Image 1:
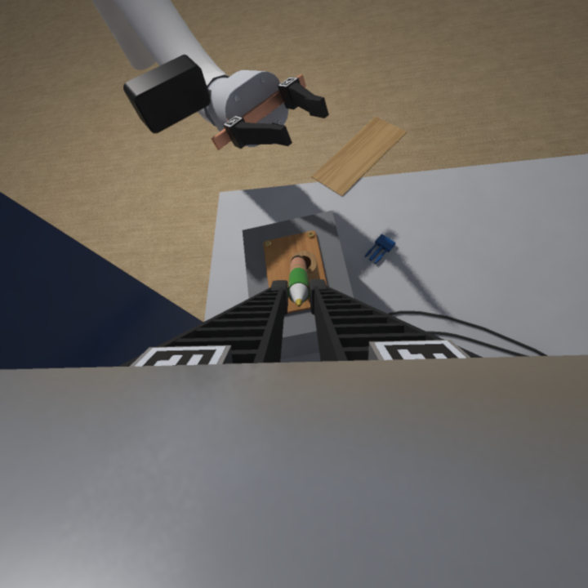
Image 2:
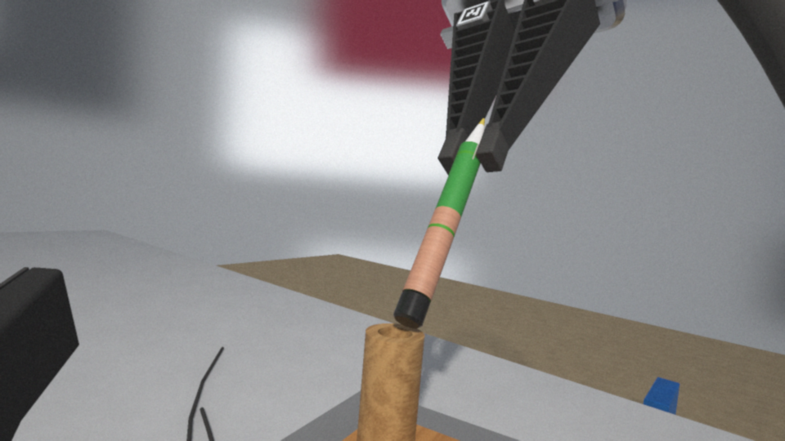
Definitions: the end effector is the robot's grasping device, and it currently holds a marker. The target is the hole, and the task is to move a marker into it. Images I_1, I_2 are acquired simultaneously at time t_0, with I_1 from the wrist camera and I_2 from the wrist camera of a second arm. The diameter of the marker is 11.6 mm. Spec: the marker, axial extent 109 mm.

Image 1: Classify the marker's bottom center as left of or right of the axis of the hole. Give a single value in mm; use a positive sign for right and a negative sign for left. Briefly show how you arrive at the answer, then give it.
Bottom at x=298, y=262, hole at x=303, y=262
Gap along the axis ≈ 4.5 mm
Pushed straight in, it lands at x=298, y=264
Its miss has a component of 4.9 px left
Scale that way ≈ 1.24 px/mm
Offset = 4.9 / 1.24 = 4.0 mm
Answer: -4.0
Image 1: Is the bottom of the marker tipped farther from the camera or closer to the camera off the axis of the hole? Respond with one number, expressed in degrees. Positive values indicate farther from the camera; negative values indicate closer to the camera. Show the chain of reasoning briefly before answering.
Bottom at x=298, y=262
50 mm back along its center line: x=298, y=276
If it were straight, that would be at x=286, y=226
The difference has a component of 42.0 px closer to the camera
At about 1.35 px/mm, that's 42.0 / 1.35 = 31.1 mm
Its top leans asin(31.1 / 50) = 38° that way, so its bottom points farther from the camera
Answer: 38
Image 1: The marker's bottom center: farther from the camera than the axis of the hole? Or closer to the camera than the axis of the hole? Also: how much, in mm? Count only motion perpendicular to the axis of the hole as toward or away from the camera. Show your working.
Image 1: bottom at x=298, y=262, hole at x=303, y=262
Image 2: bottom at x=406, y=322, hole at x=395, y=332
Let g be the gap along the axis, d the offset away from image 1's camera, and s the offset to the right in image 1
s ≈ -4.0 mm
In image 1 it looks 1.5 mm out along the axis: 0.47 g + 0.88 d + 0.02 s = 1.5
In image 2 it looks 4.0 mm out along the axis: 0.95 g - 0.29 d + 0.12 s = 4.0
Solving: g = 4.5 mm, d = -0.6 mm
Answer: closer, 0.6 mm
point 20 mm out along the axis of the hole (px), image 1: x=299, y=250
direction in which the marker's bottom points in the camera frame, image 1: [-0.01, -0.26, 0.97]
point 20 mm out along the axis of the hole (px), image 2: x=399, y=279
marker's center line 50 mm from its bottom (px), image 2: x=447, y=215
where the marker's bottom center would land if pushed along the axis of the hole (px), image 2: x=405, y=334
